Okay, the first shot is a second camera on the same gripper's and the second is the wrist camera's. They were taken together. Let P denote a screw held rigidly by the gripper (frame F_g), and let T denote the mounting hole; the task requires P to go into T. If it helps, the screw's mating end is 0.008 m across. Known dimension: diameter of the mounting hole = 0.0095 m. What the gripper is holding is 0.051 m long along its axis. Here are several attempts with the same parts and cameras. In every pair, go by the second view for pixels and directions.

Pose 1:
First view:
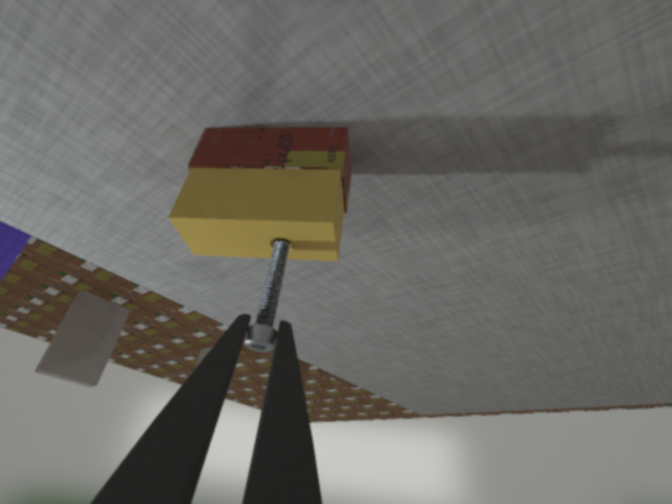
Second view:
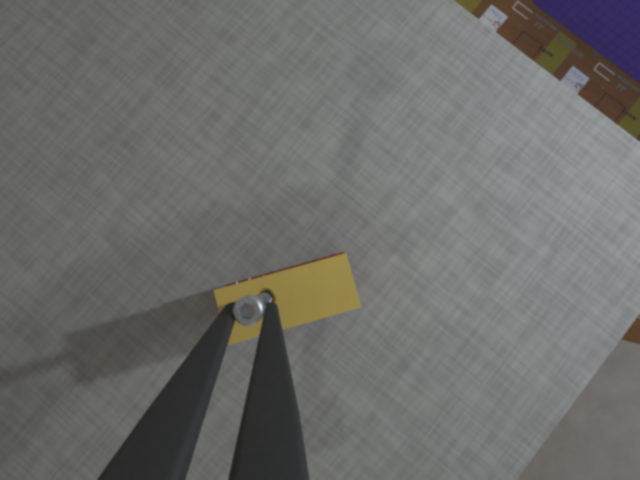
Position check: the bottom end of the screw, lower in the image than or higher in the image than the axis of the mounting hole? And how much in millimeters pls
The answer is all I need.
0.0 mm
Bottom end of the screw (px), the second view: [265, 299]
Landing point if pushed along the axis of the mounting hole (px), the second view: [265, 299]
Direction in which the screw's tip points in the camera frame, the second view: [0.00, 0.09, 1.00]

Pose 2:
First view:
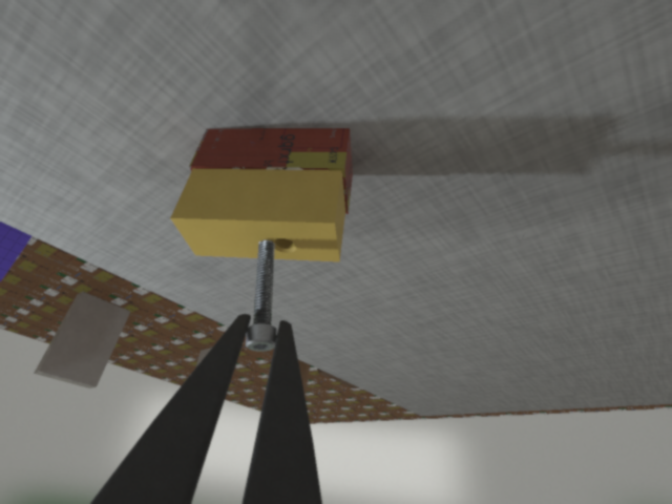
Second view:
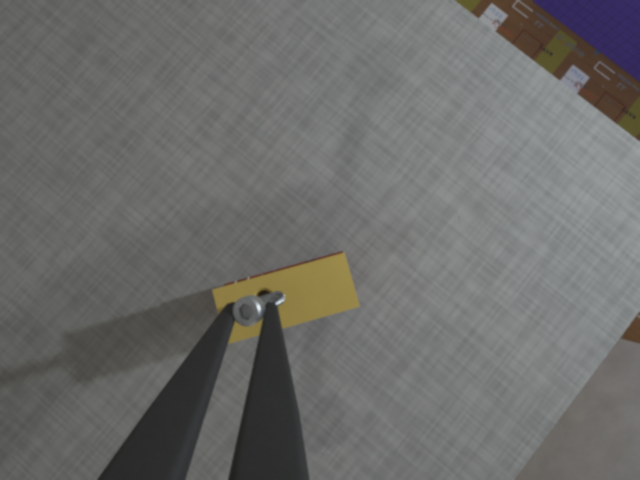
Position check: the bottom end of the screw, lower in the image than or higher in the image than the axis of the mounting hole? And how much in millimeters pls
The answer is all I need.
Higher, 0.5 mm
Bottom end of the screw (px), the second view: [278, 297]
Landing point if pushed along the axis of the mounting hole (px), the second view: [278, 297]
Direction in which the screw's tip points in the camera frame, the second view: [0.16, 0.06, 0.99]

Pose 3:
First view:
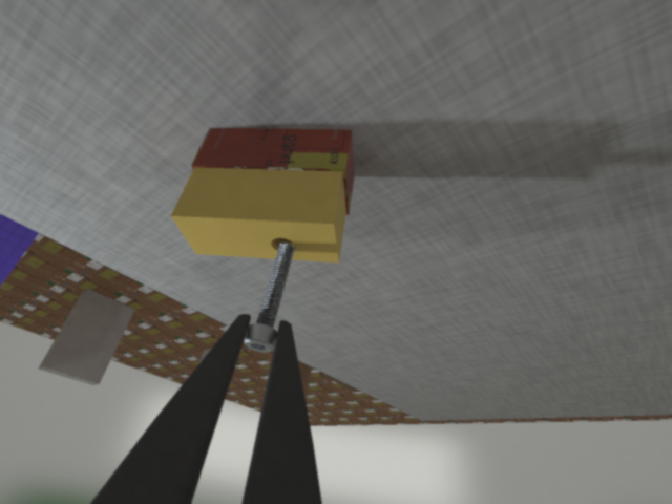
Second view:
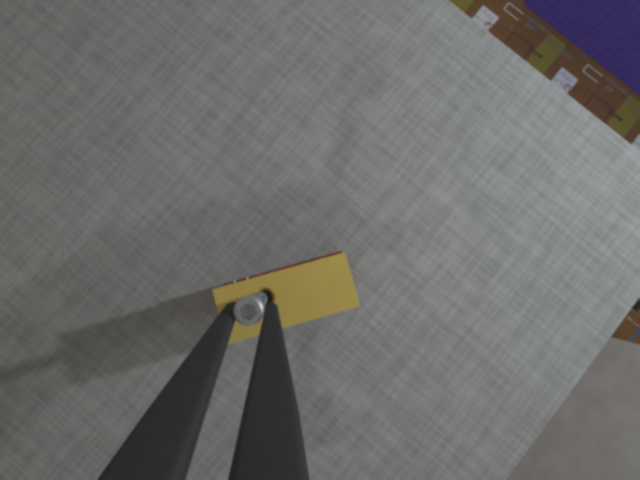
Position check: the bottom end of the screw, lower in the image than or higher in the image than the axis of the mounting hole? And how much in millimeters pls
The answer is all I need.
0.0 mm
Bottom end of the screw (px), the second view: [260, 298]
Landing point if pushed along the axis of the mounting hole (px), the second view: [260, 298]
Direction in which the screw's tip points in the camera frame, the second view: [-0.06, 0.07, 1.00]

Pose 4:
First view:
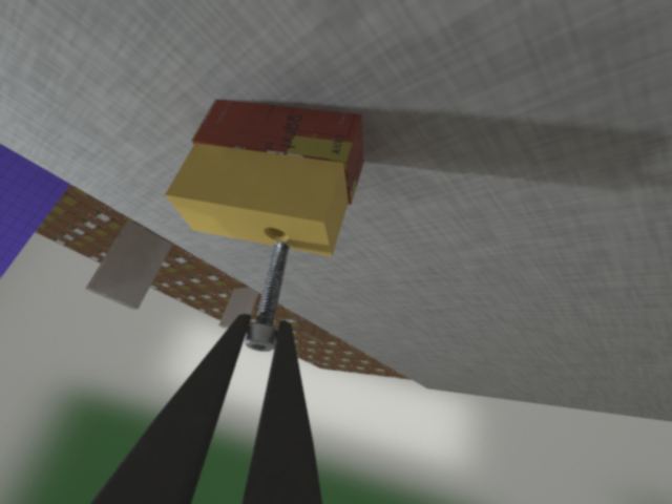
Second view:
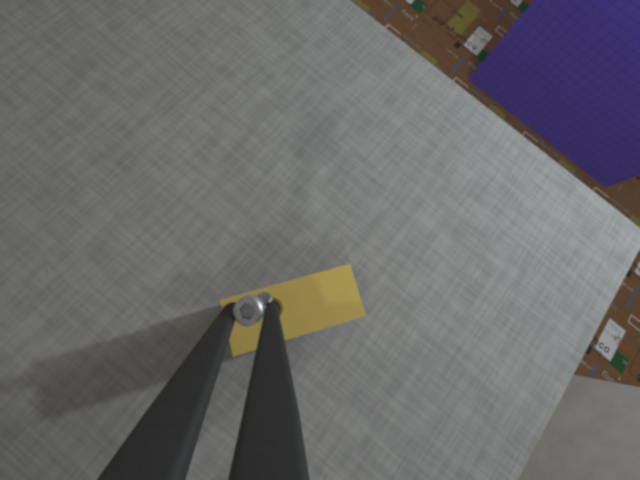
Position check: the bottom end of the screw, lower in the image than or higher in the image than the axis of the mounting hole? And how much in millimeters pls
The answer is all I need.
Higher, 5.3 mm
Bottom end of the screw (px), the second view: [265, 298]
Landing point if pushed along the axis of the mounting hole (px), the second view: [265, 299]
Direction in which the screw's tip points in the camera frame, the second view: [0.00, 0.08, 1.00]
